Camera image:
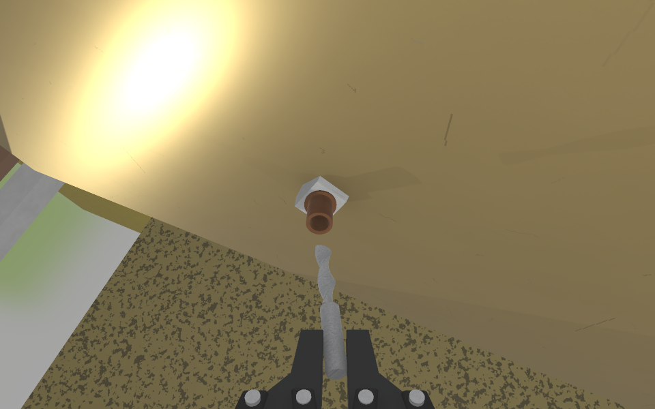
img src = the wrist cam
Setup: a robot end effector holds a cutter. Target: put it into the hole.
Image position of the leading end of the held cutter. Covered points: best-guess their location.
x=322, y=248
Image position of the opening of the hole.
x=319, y=223
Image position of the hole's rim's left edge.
x=309, y=223
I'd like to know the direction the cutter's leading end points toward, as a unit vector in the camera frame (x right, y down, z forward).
[-0.10, -0.55, 0.83]
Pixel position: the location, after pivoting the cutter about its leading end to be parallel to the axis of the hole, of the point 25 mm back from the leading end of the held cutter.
x=321, y=285
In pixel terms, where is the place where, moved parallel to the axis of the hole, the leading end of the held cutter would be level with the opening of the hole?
x=323, y=223
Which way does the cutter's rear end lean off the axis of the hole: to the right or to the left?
right
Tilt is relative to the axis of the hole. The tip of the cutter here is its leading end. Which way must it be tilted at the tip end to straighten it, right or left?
right
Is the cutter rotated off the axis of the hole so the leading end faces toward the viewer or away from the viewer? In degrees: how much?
1 degree toward
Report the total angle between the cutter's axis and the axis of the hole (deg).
6
